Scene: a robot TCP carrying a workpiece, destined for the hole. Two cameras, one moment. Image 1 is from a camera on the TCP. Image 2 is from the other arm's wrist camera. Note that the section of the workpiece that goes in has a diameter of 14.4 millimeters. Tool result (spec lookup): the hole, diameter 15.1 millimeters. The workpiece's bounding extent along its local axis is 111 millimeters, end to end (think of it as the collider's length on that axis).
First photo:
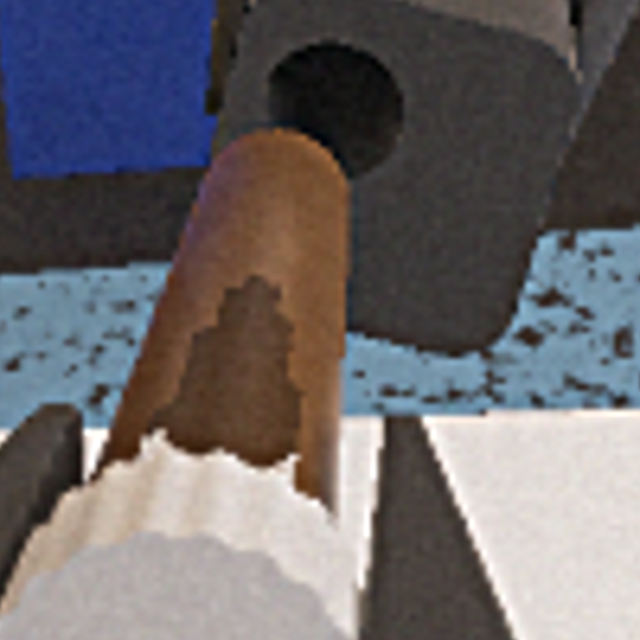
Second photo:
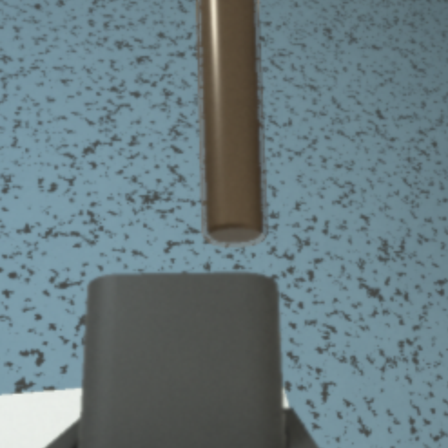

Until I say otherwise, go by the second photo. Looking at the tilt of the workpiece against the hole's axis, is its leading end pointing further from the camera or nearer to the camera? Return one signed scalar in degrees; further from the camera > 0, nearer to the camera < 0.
9
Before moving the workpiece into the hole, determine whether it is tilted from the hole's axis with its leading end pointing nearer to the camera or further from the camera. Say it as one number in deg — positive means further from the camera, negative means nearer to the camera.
9
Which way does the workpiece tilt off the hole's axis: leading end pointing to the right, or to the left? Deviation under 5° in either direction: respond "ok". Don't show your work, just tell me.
ok
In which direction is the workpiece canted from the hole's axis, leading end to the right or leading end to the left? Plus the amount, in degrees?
right, 1°
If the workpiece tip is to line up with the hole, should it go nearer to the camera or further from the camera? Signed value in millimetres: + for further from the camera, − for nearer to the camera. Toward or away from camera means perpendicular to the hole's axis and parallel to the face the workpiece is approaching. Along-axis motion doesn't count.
-5
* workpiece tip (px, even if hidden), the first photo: (275, 200)
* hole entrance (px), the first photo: (332, 112)
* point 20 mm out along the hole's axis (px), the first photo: (317, 179)
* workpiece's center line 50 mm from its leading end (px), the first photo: (246, 342)
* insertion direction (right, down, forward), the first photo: [-0.01, -0.38, 0.92]
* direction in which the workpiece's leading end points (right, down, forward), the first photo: [-0.07, -0.24, 0.97]
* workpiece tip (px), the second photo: (235, 238)
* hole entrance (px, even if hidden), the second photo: (220, 299)
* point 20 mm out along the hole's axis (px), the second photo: (219, 211)
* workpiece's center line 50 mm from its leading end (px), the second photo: (228, 26)
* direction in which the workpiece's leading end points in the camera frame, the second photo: [0.04, 0.99, -0.12]
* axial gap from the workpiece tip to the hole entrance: 16 mm
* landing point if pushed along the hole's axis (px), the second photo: (236, 307)
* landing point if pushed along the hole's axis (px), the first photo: (290, 145)
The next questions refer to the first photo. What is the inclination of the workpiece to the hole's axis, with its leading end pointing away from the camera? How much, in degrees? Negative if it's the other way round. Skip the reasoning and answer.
9
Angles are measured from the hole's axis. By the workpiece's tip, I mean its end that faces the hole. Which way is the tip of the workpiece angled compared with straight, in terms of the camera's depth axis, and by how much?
Away from the camera, 9°
